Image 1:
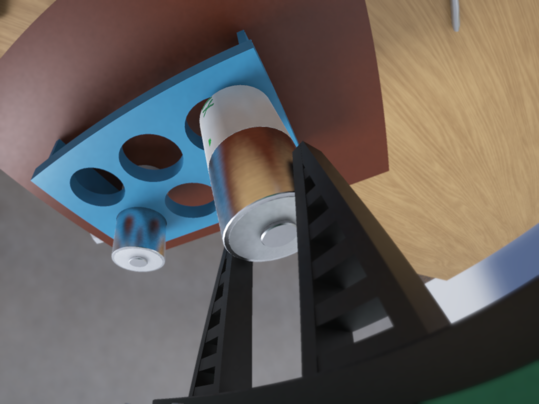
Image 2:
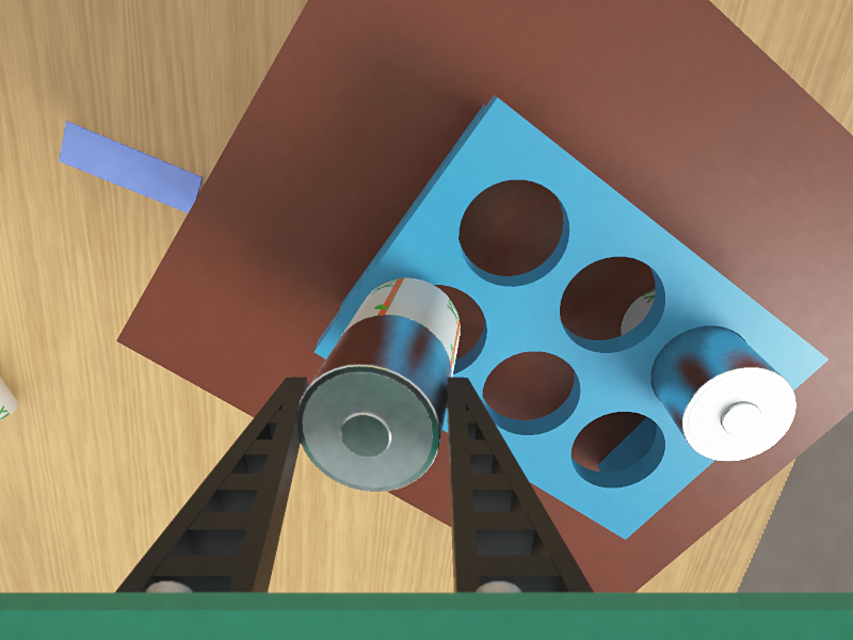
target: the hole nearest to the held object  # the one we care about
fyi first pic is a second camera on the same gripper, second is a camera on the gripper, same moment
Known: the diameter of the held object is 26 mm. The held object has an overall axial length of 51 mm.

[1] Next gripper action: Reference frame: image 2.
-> Tilt the held object's back end 7 deg right and 3 deg away from the camera, pivoting on its tip. Move the held object 6.7 mm right and 2.5 mm away from the camera. Then slide it straight in.
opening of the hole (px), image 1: (221, 126)
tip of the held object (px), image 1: (236, 118)
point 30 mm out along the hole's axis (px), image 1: (226, 189)
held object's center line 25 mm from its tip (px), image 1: (253, 163)
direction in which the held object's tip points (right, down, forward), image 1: [-0.27, -0.72, 0.64]
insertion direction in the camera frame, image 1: [-0.16, -0.79, 0.59]
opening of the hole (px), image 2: (435, 332)
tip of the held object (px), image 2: (409, 326)
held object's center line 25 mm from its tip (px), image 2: (391, 370)
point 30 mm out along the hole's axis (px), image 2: (437, 394)
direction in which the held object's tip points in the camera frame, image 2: [0.12, -0.36, 0.92]
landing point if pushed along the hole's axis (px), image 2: (409, 323)
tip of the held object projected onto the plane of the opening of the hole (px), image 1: (236, 115)
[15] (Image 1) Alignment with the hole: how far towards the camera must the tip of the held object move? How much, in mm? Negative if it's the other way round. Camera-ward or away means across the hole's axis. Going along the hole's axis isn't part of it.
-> -4.3
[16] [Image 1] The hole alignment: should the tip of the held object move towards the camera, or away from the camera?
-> away
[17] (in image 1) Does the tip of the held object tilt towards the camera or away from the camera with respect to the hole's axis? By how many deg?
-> 4 deg away
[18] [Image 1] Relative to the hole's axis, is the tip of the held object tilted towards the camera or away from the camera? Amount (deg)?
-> 4 deg away
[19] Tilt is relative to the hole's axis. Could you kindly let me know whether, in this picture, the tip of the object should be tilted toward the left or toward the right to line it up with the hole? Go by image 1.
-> The tip should be tilted toward the right.
